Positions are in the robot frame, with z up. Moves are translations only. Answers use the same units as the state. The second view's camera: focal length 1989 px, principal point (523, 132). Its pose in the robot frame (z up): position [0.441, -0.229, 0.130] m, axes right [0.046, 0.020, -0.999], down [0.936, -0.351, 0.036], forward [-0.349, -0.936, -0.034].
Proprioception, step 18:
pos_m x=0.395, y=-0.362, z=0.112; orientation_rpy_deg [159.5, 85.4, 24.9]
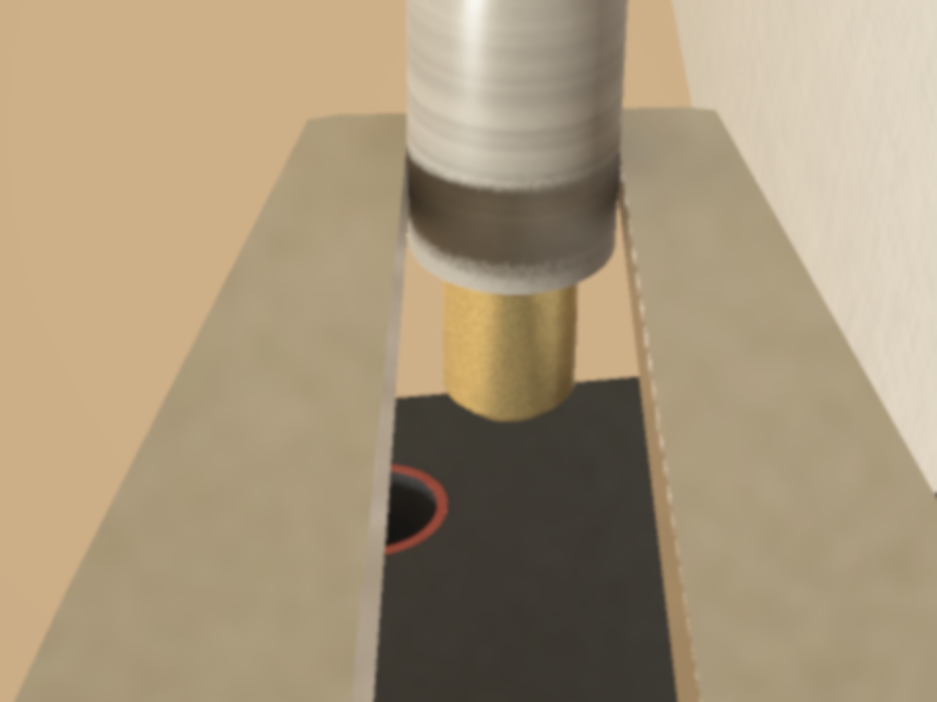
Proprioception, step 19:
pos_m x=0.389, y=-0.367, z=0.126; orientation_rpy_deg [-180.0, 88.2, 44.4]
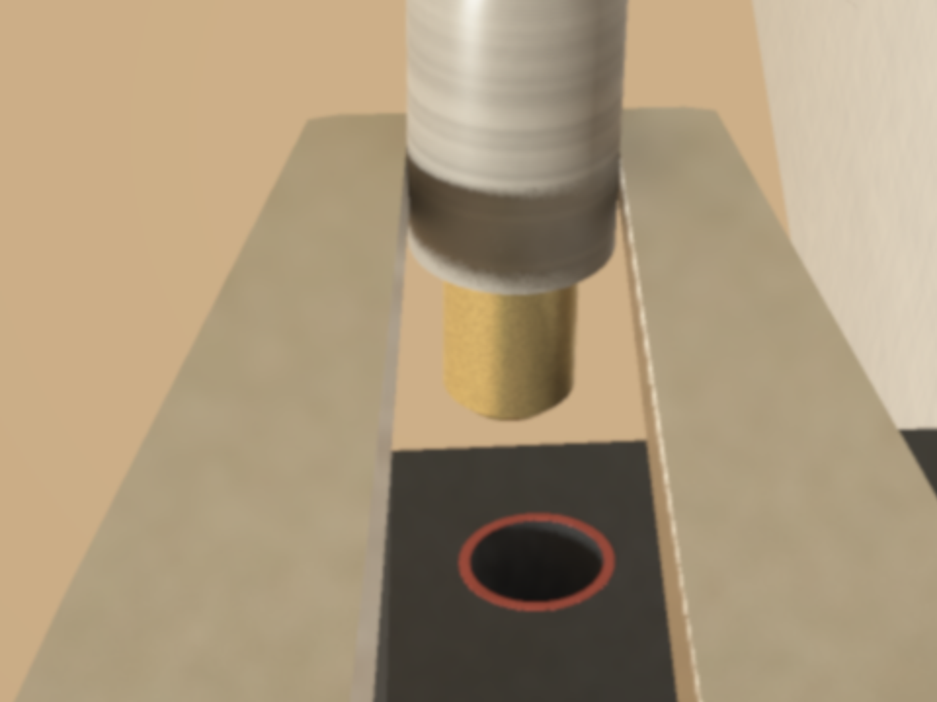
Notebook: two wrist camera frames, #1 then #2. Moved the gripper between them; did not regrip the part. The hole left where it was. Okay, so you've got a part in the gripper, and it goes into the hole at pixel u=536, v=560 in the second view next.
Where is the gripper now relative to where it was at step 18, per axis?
x=-0.006, y=-0.005, z=0.014

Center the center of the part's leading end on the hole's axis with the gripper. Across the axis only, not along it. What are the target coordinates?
x=0.389, y=-0.367, z=0.124
